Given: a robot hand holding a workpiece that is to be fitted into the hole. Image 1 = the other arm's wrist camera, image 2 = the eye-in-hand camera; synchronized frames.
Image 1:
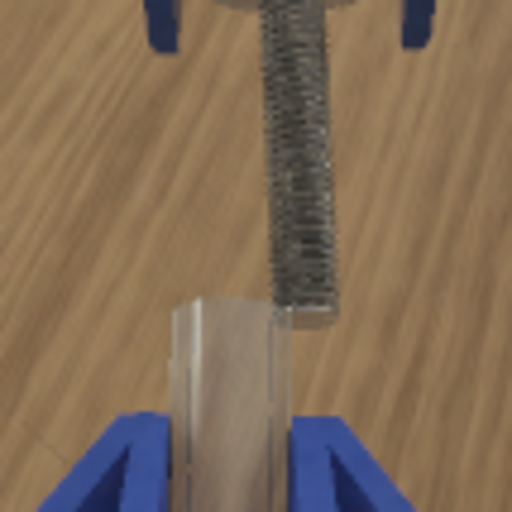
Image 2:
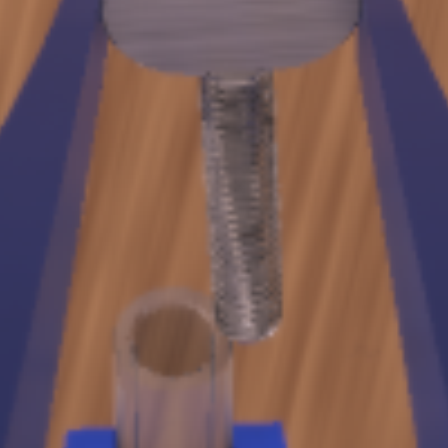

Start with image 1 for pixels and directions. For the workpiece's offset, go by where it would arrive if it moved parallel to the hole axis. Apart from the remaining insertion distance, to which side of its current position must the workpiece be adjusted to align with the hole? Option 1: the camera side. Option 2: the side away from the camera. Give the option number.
1

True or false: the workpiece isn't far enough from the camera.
False

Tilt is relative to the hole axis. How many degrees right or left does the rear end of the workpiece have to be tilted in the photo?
3° right.

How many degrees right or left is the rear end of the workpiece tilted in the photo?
3° left.

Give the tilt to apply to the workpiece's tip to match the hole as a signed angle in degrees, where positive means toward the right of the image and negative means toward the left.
-3°

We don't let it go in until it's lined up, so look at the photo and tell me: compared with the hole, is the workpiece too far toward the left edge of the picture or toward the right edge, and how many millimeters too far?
Toward the right edge, 6 mm
